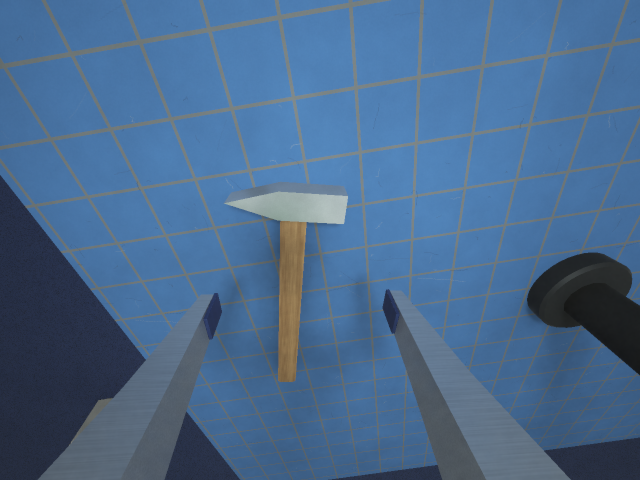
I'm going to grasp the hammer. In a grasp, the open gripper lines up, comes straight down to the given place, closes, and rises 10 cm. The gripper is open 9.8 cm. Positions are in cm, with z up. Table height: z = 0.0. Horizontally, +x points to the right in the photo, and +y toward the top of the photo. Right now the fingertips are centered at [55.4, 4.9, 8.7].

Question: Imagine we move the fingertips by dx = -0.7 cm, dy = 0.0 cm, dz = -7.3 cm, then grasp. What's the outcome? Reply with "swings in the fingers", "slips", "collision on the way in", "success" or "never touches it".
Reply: success
